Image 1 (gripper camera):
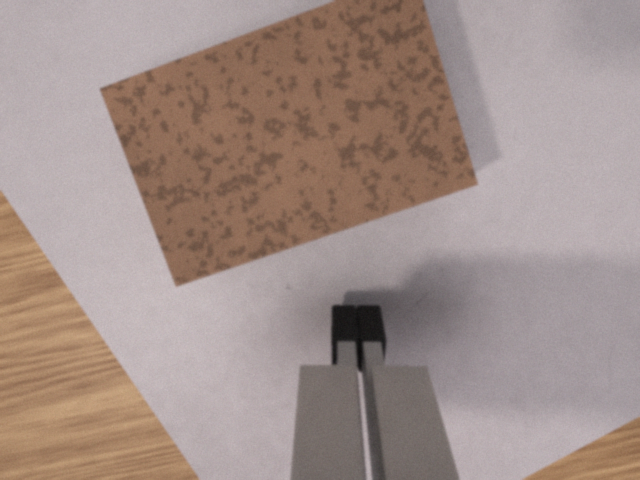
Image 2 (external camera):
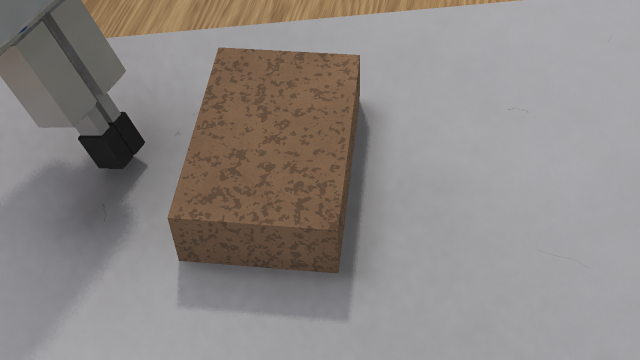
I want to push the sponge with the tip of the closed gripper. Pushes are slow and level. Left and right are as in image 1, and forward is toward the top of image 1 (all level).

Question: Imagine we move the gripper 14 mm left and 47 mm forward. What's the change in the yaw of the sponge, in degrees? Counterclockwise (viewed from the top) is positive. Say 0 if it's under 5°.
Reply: 0
